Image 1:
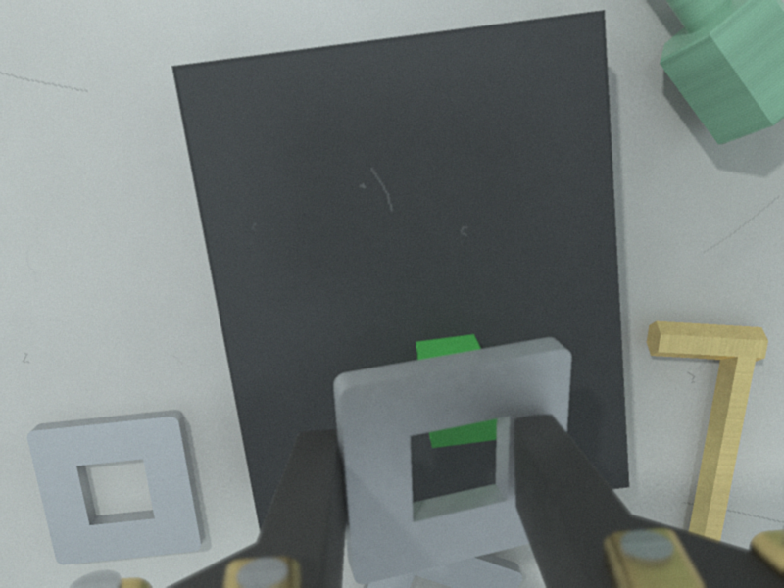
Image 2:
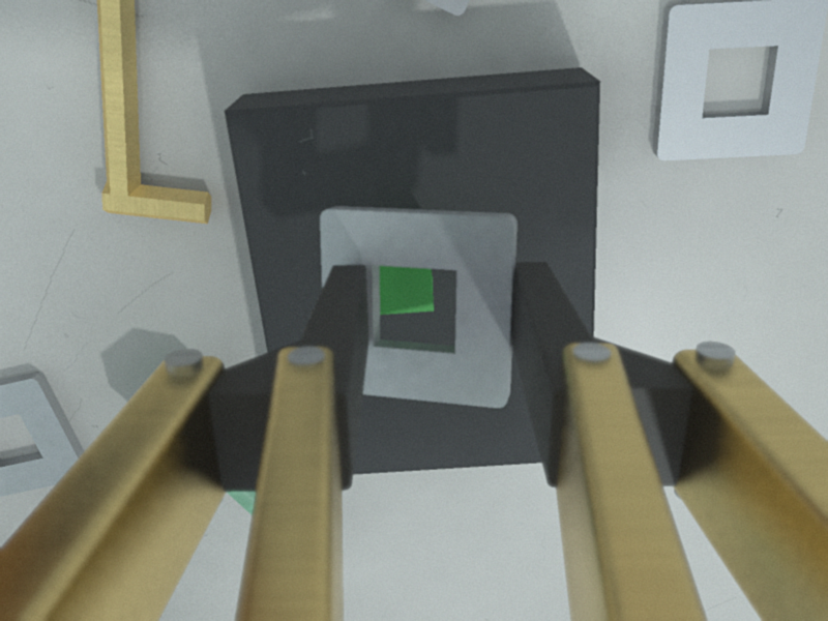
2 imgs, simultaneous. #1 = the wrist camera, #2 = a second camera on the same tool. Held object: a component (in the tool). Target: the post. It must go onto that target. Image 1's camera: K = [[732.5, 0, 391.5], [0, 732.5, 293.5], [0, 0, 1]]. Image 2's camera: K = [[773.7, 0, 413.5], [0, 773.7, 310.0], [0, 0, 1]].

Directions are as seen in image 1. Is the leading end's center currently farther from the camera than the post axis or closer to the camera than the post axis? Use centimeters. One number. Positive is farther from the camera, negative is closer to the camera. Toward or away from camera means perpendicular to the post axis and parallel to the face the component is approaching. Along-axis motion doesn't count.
0.09
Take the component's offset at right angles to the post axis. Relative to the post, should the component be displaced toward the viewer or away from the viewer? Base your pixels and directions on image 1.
Toward the viewer
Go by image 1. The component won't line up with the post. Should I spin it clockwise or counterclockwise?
Spin it 3° counterclockwise.
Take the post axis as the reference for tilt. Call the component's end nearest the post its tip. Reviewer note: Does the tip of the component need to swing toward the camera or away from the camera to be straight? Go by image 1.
The tip needs to swing 12° away from the camera.
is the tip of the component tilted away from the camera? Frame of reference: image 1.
no
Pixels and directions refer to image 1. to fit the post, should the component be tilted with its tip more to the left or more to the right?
right
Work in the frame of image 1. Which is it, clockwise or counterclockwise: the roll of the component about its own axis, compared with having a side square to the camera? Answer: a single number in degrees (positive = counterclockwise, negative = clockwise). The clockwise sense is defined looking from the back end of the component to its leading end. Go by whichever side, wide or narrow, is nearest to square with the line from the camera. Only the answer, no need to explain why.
-26
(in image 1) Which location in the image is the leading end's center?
x=450, y=453
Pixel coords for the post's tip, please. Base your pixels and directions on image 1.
x=462, y=412
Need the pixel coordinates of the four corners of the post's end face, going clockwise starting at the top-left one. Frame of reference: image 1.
x=424, y=384, x=493, y=375, x=499, y=439, x=432, y=447
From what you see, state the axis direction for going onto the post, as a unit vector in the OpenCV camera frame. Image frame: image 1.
[-0.03, -0.24, 0.97]
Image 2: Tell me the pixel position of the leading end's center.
x=419, y=303
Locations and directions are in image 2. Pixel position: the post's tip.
x=402, y=286
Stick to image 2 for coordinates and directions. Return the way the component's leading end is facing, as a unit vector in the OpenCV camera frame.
[0.25, -0.27, 0.93]
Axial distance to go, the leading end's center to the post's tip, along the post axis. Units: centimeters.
1.11 cm
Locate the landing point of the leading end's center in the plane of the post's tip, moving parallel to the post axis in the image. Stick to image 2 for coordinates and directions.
x=419, y=278
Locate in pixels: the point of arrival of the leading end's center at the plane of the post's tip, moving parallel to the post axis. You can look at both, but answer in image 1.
x=443, y=422
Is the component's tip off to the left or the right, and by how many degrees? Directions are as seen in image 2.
The right, 14°
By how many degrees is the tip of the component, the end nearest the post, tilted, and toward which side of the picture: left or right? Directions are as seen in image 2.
14° to the right
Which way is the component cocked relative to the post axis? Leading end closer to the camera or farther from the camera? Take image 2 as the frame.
farther
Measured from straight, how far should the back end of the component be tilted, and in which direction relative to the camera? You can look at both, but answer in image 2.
9°, away from the camera
